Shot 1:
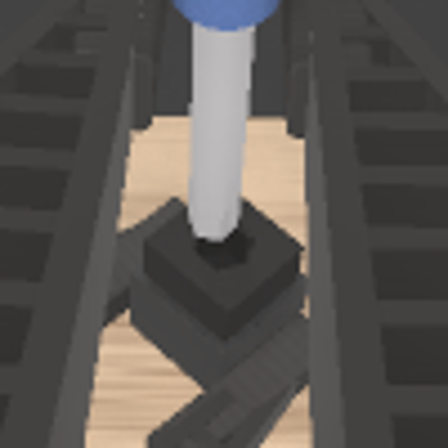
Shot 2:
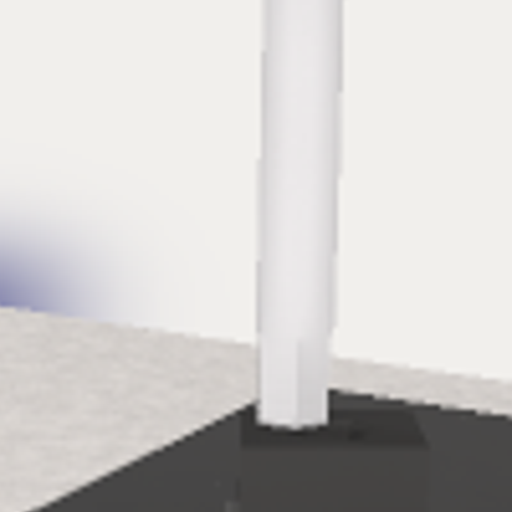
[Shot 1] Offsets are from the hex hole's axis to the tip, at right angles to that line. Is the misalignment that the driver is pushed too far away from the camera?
Yes

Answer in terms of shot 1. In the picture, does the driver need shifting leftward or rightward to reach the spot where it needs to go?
It needs shifting rightward.

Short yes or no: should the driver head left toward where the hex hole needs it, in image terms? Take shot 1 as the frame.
No

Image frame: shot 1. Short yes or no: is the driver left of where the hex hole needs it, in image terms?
Yes

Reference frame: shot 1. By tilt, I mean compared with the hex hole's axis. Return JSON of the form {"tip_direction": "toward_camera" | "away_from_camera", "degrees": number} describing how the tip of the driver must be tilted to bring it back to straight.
{"tip_direction": "toward_camera", "degrees": 3}
